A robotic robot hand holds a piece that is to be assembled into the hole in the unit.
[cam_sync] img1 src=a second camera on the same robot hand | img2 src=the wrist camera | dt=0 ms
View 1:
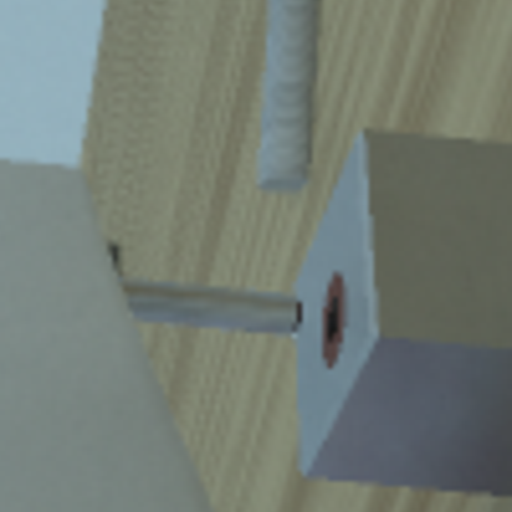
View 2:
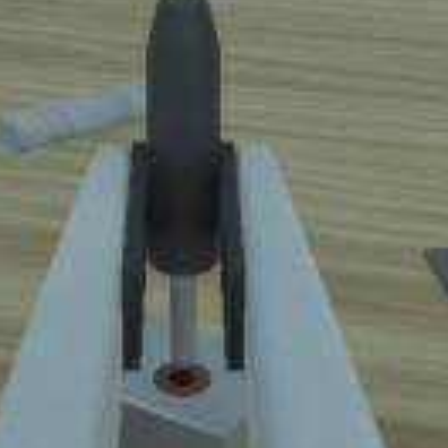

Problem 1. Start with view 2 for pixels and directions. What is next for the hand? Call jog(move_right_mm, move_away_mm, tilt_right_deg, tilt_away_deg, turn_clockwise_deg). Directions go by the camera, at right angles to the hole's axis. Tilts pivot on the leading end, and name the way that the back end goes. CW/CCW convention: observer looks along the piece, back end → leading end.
jog(-0.1, 0.0, 0, 0, 0)
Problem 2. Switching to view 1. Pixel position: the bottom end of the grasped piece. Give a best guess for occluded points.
x=298, y=315
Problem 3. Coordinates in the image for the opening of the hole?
x=333, y=319
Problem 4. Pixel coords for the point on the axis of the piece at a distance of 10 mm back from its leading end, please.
x=195, y=305
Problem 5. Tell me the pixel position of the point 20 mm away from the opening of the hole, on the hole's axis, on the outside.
x=127, y=300
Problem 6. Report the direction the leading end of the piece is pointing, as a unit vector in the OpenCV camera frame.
[0.99, 0.10, 0.03]
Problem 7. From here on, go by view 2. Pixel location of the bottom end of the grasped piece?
x=183, y=360
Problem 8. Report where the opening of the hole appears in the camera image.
x=182, y=378
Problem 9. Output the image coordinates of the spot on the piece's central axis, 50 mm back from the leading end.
x=183, y=55
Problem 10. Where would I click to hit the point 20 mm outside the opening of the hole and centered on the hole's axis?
x=182, y=267
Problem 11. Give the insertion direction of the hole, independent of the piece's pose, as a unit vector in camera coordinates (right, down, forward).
[0.00, 0.91, 0.41]
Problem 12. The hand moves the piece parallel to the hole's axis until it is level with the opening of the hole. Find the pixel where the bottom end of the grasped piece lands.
x=183, y=378
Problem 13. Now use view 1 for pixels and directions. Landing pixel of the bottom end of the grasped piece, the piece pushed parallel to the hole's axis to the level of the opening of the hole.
x=333, y=319
